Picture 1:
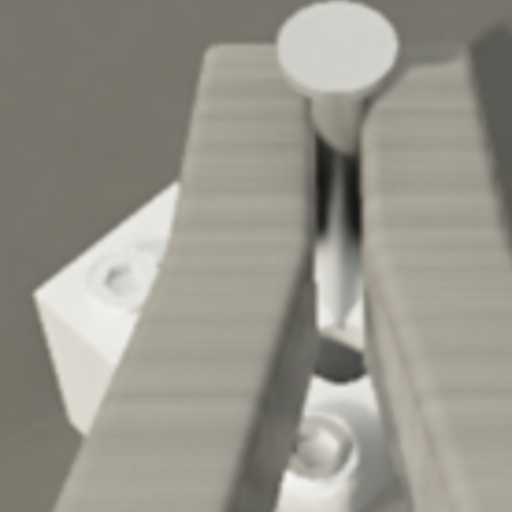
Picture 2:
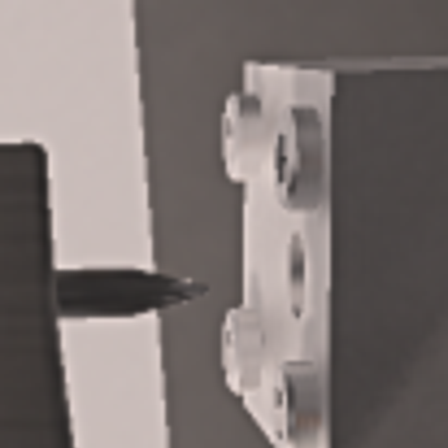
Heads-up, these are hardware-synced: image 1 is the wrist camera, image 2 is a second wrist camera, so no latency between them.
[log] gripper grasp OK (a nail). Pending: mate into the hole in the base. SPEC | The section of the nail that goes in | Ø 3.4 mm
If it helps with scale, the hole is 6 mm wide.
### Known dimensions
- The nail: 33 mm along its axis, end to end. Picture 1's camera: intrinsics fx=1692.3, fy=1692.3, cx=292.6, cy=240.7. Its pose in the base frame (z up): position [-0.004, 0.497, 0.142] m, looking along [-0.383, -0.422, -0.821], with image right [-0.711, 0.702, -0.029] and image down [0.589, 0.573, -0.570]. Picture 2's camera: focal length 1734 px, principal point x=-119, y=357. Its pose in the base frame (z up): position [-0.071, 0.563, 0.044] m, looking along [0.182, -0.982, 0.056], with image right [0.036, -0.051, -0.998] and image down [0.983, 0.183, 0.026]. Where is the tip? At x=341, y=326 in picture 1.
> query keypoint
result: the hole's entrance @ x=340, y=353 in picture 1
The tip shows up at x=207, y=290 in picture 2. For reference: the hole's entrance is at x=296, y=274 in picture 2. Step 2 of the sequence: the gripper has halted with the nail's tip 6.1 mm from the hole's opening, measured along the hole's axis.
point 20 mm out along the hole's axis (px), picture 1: x=339, y=211
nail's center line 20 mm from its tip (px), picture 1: x=338, y=172
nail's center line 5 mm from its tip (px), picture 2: x=132, y=292
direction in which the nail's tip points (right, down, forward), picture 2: [1.00, -0.03, -0.06]
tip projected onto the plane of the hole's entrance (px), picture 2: x=298, y=287
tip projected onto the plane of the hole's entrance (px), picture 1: x=341, y=365
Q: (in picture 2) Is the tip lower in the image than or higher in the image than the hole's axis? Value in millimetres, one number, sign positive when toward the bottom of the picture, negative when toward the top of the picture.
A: 0.9
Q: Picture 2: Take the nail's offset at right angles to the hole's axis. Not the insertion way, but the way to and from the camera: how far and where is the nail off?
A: 0.7 mm too close to the camera
